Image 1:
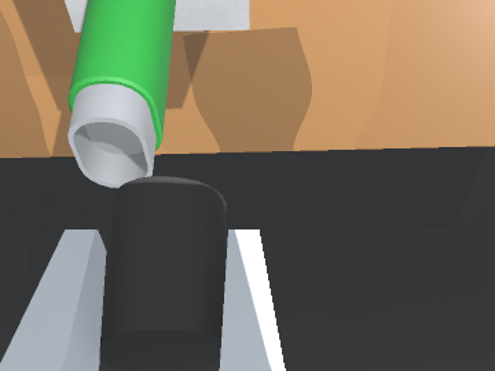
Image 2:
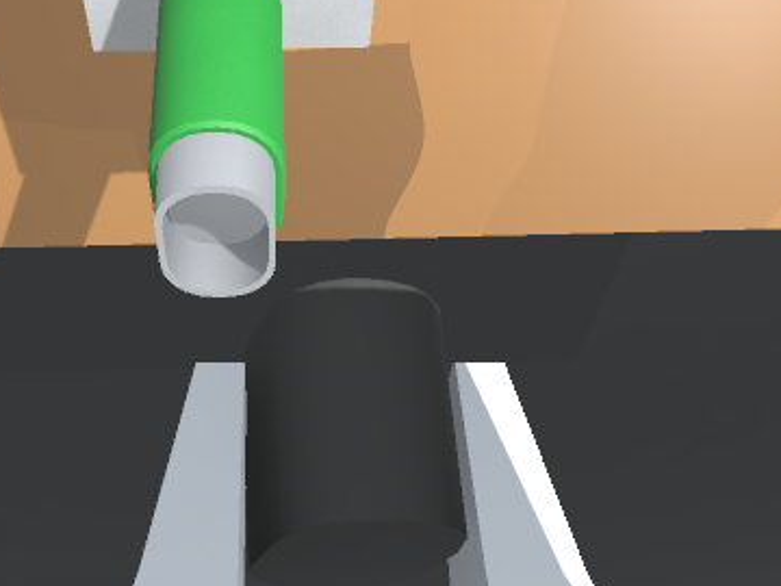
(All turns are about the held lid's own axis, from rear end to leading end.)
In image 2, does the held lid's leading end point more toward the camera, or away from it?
Away
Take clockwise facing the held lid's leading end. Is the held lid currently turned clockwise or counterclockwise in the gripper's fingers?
Counterclockwise
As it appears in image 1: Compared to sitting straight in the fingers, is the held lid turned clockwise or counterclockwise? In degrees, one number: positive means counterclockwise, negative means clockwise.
-17
